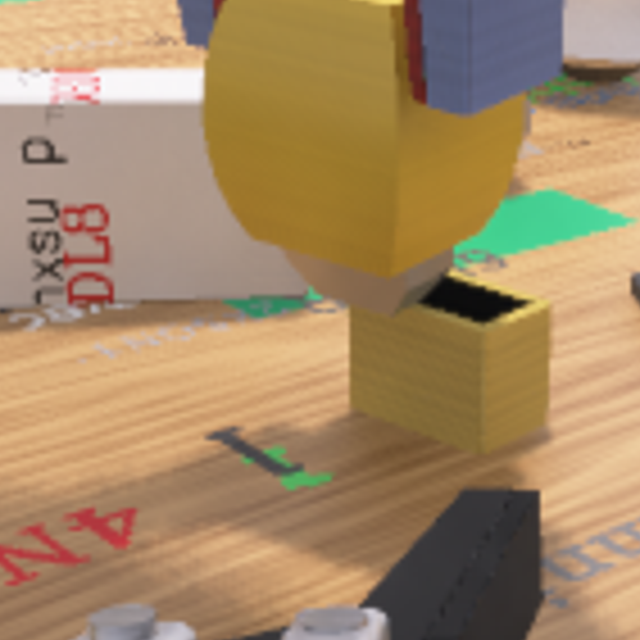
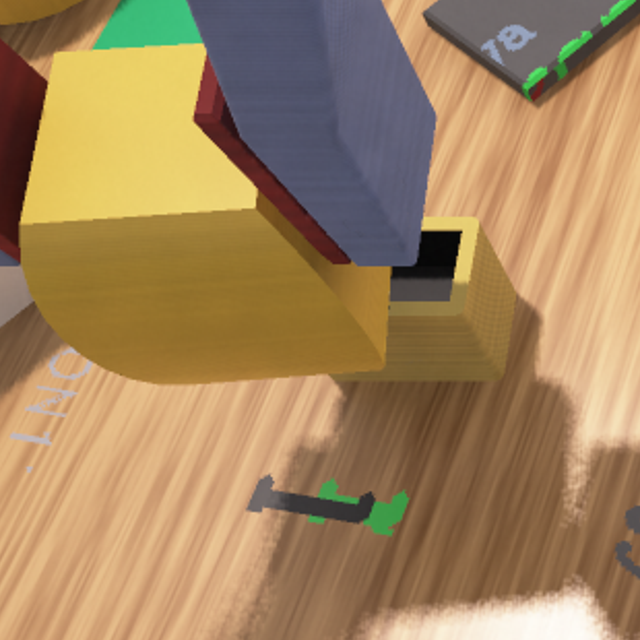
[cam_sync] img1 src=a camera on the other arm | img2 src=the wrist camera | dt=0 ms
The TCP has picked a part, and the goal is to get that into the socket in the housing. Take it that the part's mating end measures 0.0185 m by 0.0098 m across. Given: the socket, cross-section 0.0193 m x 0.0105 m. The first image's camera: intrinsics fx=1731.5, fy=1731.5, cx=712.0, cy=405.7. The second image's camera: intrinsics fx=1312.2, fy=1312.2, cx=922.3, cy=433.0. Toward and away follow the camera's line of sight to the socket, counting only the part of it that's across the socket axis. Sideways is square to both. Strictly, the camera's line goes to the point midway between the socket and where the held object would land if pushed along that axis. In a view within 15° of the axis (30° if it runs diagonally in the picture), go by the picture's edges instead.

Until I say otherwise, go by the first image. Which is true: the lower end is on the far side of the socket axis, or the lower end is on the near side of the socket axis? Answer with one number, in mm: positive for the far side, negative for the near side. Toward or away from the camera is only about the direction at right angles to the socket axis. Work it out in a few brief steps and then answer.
The first image: lower end at (368, 297), socket at (450, 294)
The second image: lower end at (323, 336), socket at (378, 265)
Let g be the gap along the axis, d the offset away from the first image's camera, and s the offset to the right in the first image
s ≈ -10.3 mm
In the first image it looks -0.7 mm out along the axis: 0.93 g + 0.36 d + 0.01 s = -0.7
In the second image it looks -4.0 mm out along the axis: 0.63 g + 0.77 d + 0.06 s = -4.0
Solving: g = 1.5 mm, d = -5.7 mm
Answer: -5.7
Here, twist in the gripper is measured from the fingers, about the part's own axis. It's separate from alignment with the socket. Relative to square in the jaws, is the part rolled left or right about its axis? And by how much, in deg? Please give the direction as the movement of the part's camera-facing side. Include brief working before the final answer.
Across its lower end, its midline runs from (331, 286) to (405, 309)
Square in the fingers, that would run from (334, 285) to (402, 310)
So it's rolled about 6° right
Answer: 6° right
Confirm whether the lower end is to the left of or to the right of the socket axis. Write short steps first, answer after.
Lower end at (368, 297), socket at (450, 294)
Gap along the axis ≈ 1.5 mm
Pushed straight in, it lands at (368, 309)
Its miss has a component of 81.9 px left
Scale that way ≈ 7.98 px/mm
Offset = 81.9 / 7.98 = 10.3 mm
Answer: Left
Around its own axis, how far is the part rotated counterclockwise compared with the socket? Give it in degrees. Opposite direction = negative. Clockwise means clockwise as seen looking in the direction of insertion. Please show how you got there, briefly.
Across its lower end, its midline runs from (331, 286) to (405, 309)
Matched to the socket, that would run from (334, 285) to (402, 310)
So it's rolled about 6° counterclockwise
Answer: 6
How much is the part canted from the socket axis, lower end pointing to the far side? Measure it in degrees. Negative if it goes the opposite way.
2
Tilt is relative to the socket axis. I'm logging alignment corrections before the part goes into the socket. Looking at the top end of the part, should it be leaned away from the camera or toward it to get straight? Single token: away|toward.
away
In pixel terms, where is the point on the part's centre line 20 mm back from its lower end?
(368, 144)
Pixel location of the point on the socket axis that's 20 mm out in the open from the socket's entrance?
(452, 144)
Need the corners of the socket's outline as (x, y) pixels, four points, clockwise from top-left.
(366, 286), (420, 266), (534, 302), (482, 324)
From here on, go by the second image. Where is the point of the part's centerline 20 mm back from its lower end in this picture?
(249, 246)
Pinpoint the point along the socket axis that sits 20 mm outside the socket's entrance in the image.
(310, 165)
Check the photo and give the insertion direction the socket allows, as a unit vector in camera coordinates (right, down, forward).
[0.00, 0.43, 0.90]
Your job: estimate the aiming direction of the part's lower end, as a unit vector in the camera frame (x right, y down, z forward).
[-0.03, 0.41, 0.91]
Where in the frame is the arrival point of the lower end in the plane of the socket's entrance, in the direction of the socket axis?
(328, 343)
